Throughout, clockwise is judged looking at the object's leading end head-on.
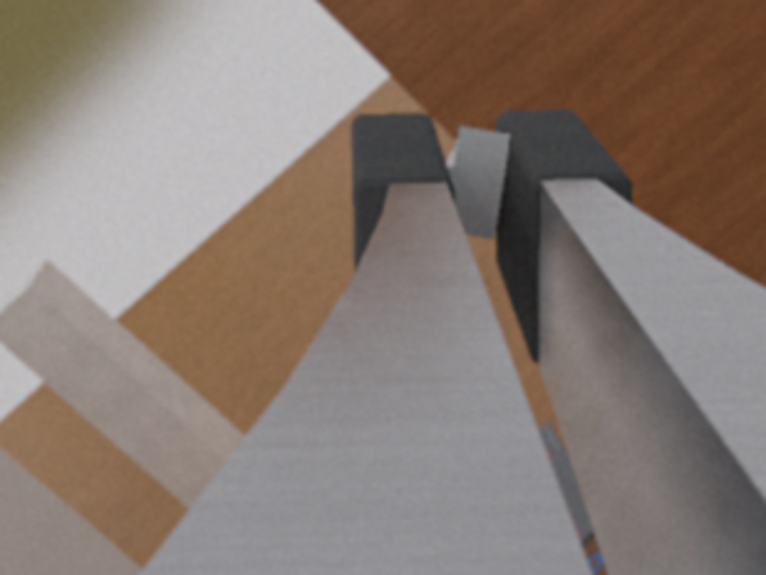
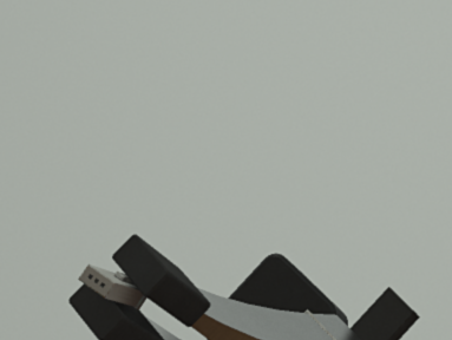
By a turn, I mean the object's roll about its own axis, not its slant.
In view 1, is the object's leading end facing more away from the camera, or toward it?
away

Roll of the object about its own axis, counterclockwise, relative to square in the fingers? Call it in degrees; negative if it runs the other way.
11
